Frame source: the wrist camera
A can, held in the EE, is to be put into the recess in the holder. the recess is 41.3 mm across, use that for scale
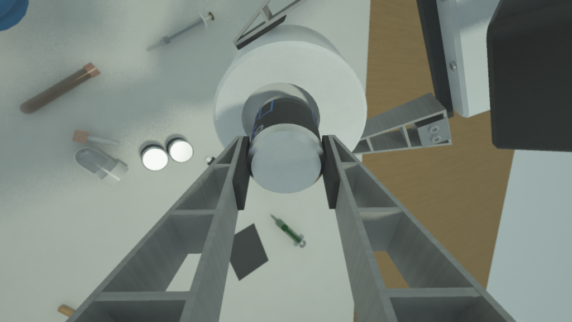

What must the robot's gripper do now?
It's lined up and straight, so push it straight in.
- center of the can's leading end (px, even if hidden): [285, 122]
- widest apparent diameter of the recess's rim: 78 px
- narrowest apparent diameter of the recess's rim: 70 px
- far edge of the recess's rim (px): [280, 153]
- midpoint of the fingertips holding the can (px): [285, 149]
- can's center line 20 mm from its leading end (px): [285, 142]
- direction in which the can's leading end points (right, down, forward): [-0.01, -0.60, 0.80]
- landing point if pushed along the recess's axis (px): [285, 122]
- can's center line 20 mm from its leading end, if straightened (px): [285, 142]
